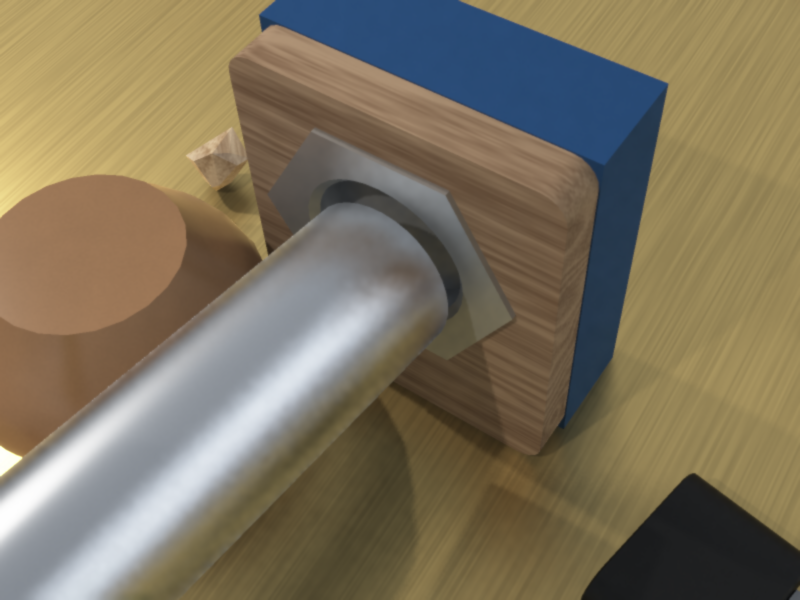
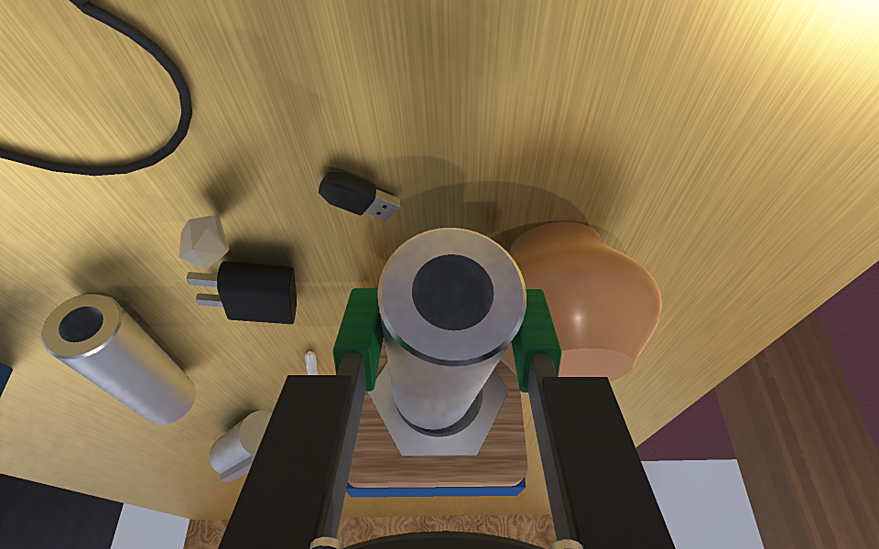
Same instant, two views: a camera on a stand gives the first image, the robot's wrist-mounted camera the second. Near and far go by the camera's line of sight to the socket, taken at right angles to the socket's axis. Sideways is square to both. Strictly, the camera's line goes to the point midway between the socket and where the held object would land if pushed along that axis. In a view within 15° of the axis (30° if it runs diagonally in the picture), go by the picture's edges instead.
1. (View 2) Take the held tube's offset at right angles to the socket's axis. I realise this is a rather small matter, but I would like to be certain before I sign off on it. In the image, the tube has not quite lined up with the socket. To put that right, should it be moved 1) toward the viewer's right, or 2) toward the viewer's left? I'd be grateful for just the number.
1
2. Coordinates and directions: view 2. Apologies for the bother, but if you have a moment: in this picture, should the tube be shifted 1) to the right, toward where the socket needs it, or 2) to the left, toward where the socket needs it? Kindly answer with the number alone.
1
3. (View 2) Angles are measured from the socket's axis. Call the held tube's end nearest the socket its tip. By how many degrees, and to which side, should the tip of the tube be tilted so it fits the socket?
2.2° to the right
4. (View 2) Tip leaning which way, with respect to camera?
Away from the camera.
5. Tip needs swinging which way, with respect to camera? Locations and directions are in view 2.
Toward the camera.
